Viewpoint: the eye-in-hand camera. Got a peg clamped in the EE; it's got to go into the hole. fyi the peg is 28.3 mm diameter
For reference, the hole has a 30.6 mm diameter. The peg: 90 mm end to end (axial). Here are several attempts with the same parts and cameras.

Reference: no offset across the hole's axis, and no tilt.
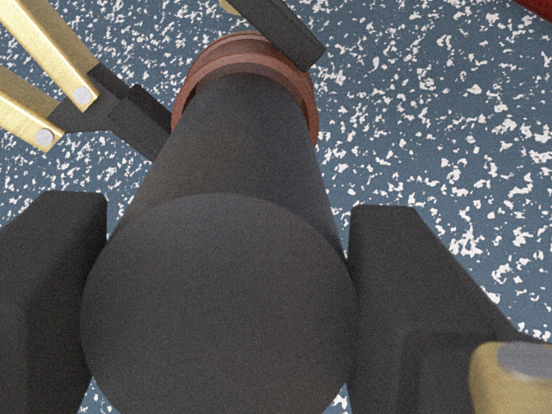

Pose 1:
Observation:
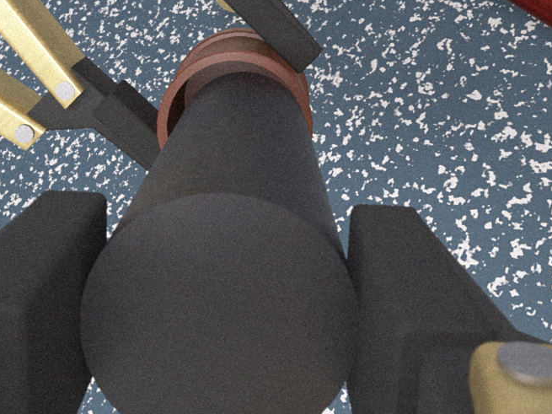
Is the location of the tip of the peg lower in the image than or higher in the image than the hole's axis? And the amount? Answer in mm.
Lower, 1.2 mm
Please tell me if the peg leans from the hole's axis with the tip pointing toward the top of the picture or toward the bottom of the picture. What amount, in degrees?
0°
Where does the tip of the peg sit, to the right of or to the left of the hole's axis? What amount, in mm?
Right, 2.1 mm
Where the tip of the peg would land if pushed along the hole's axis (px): [244, 133]

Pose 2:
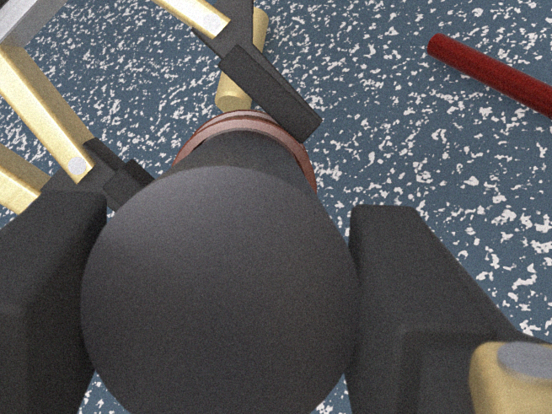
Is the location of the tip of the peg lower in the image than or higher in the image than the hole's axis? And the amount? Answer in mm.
Higher, 0.7 mm
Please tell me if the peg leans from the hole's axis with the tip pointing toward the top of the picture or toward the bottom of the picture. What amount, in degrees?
0°
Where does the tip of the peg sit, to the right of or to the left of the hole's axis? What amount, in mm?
Right, 0.1 mm
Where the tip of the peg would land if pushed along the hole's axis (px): [242, 190]

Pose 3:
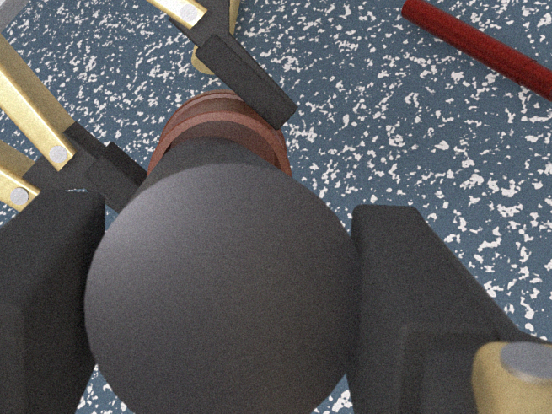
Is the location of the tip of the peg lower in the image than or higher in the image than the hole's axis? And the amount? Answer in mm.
Lower, 1.2 mm
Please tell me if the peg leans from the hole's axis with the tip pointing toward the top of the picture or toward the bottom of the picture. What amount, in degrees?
Down, 6°
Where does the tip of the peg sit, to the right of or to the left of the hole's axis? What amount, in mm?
Left, 2.2 mm
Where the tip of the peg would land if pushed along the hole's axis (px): [210, 188]

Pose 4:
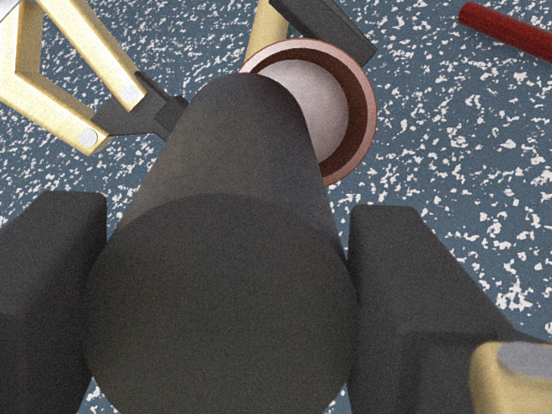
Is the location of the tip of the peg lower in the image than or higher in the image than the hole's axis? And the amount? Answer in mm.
Lower, 4.5 mm
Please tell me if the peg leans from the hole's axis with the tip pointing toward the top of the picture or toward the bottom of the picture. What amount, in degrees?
Up, 11°
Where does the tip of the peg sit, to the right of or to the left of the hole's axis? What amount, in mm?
Left, 12.9 mm
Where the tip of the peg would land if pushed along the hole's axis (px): [244, 134]

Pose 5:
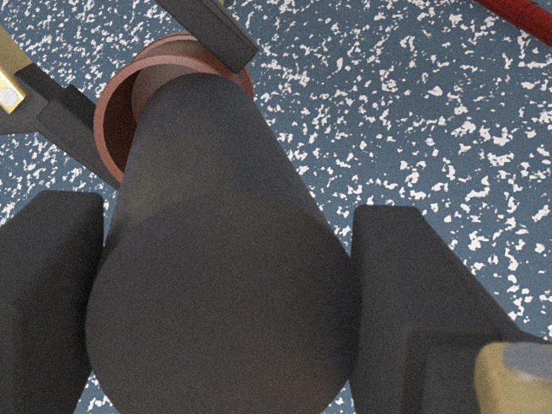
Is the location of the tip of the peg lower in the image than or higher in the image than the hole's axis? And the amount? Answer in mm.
Lower, 0.1 mm
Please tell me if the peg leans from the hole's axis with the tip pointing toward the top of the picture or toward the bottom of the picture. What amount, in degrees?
0°
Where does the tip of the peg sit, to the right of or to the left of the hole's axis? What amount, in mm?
Right, 7.9 mm
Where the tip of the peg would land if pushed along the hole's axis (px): [202, 129]

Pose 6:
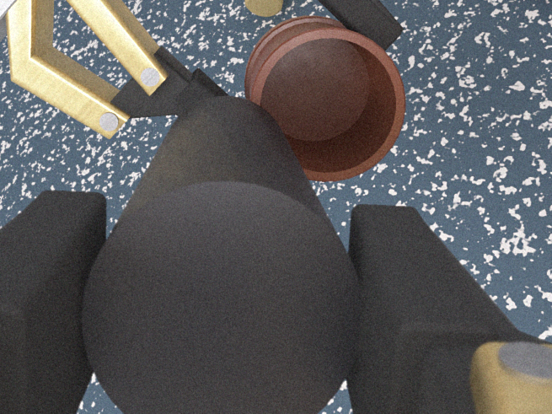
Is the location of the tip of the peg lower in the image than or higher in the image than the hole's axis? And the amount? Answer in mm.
Lower, 11.6 mm
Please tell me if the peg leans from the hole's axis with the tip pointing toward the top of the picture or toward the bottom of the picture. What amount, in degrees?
Down, 2°
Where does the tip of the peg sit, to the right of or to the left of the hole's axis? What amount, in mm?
Left, 23.1 mm
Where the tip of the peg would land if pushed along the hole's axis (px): [225, 157]

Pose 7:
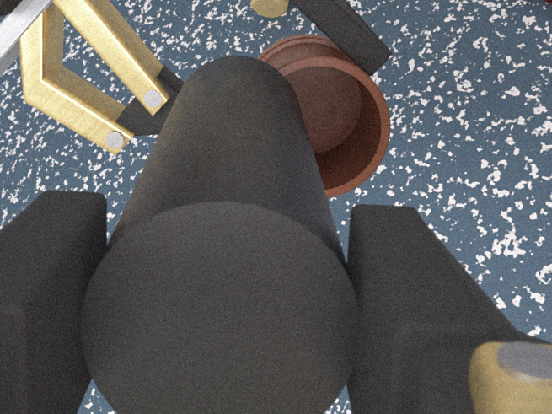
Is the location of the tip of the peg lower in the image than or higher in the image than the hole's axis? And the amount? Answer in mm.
Higher, 5.0 mm
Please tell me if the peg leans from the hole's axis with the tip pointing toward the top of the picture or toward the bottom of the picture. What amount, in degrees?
Up, 3°
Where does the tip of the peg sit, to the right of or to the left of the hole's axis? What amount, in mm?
Left, 18.9 mm
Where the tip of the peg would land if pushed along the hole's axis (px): [239, 108]
